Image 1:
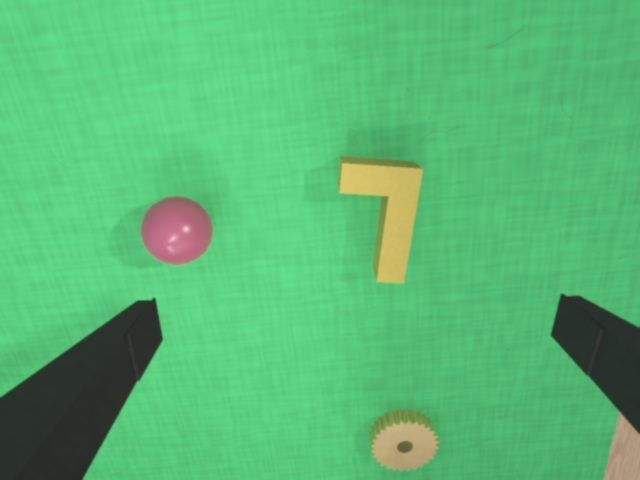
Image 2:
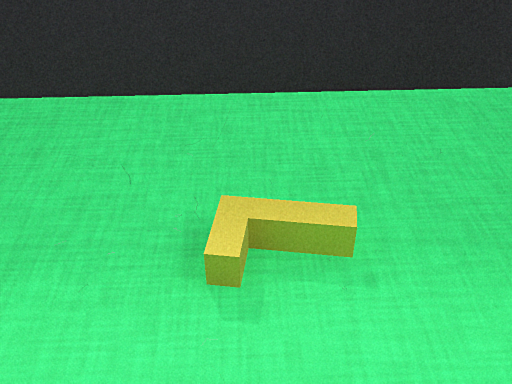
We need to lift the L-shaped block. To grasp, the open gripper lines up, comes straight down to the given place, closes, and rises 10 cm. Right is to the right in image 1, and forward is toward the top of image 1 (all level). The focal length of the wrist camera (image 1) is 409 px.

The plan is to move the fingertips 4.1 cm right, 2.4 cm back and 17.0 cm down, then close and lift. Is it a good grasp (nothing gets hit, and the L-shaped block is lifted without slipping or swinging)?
Yes
